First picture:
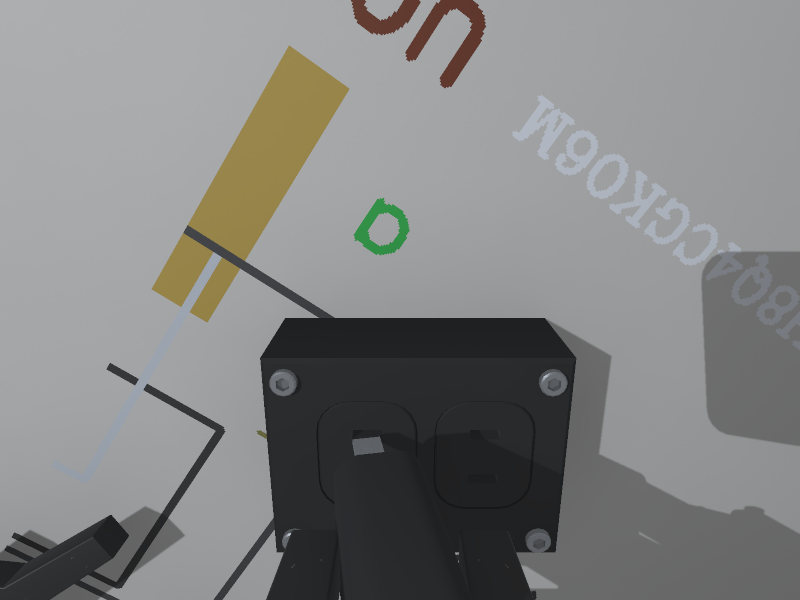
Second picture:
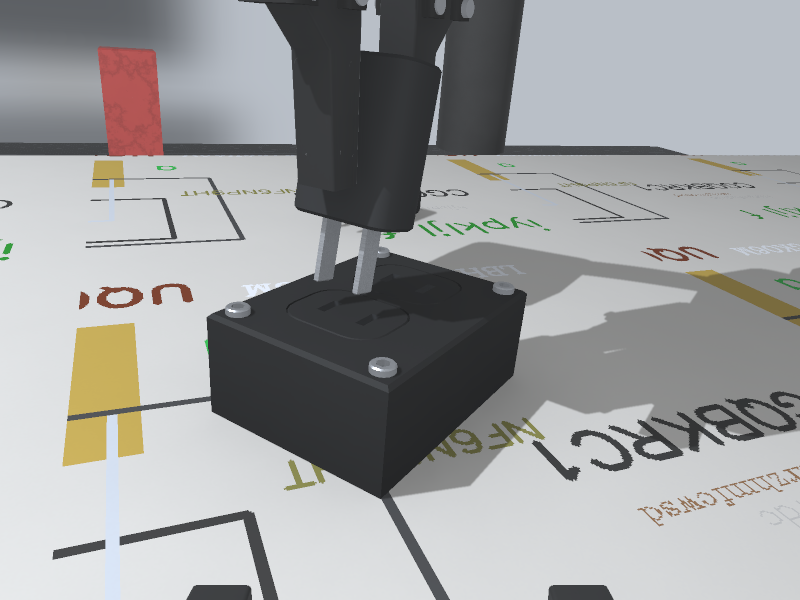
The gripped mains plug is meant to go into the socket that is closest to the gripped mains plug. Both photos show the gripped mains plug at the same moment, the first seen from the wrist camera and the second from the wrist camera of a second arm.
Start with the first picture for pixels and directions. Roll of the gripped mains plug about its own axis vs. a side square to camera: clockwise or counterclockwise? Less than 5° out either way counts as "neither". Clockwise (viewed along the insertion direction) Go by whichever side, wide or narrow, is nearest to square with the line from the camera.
Clockwise
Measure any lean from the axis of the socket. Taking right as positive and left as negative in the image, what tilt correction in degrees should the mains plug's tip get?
11°
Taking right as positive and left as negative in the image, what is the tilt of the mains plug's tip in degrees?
-11°
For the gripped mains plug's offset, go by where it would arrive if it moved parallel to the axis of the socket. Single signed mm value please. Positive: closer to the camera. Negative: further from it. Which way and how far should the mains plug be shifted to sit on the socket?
-3
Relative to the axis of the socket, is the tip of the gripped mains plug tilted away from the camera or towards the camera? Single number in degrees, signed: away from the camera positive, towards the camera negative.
1
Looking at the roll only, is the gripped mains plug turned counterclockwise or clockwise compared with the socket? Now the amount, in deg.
0°
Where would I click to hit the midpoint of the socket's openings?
[367, 457]
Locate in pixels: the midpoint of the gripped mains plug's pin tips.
[366, 463]
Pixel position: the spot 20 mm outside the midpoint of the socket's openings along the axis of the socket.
[361, 512]
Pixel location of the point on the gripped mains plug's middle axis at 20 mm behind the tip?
[379, 522]
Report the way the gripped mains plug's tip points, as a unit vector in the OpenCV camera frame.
[-0.19, -0.29, 0.94]
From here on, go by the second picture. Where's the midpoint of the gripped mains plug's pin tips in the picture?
[342, 286]
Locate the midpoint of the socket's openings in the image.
[348, 312]
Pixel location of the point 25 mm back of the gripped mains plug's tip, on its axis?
[357, 191]
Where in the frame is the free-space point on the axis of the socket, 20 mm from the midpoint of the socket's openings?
[351, 240]
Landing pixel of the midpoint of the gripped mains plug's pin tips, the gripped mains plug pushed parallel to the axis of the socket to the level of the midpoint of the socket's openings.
[341, 309]
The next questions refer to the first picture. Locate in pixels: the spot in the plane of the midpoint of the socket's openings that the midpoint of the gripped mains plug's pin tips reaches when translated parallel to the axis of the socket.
[368, 448]
